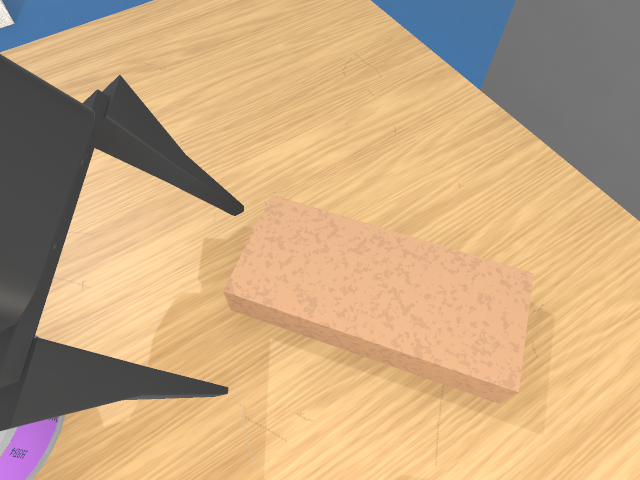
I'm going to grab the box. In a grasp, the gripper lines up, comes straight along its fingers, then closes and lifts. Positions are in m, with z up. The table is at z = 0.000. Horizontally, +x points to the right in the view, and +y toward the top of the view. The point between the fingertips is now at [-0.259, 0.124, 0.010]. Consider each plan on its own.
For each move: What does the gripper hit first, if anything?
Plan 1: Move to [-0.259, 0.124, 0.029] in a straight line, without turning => Nothing
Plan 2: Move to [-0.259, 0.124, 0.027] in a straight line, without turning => Nothing
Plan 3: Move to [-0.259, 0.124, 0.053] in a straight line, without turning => Nothing
